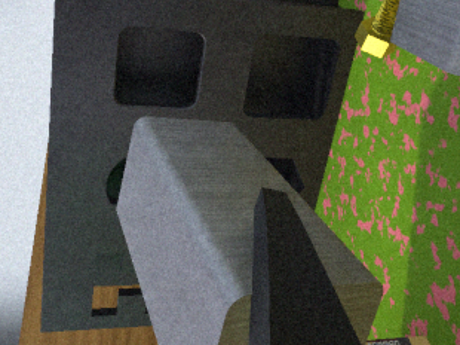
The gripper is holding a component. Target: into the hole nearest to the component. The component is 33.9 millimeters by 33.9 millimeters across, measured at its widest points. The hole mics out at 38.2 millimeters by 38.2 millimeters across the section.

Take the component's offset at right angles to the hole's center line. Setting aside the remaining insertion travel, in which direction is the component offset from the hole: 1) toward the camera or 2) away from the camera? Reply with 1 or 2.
2

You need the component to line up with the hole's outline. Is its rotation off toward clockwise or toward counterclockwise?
It's off toward clockwise.

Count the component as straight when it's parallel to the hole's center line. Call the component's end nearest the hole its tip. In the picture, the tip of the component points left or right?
left

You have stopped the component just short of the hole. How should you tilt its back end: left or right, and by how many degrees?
Left, 11°

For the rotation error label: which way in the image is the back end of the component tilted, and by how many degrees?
Right, 11°
